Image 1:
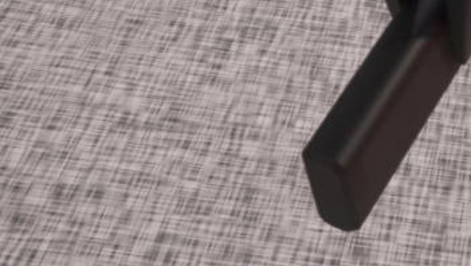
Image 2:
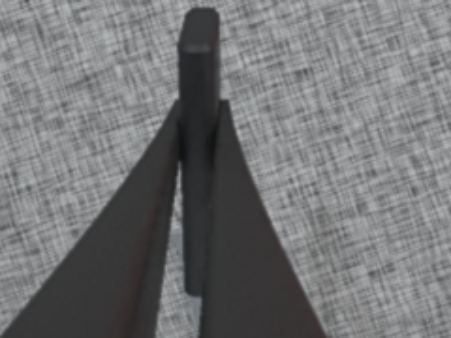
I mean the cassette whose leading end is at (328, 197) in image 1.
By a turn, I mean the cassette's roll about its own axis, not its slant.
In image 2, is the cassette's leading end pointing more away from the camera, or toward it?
away
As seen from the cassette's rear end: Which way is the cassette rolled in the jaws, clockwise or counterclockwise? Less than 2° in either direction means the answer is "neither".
neither
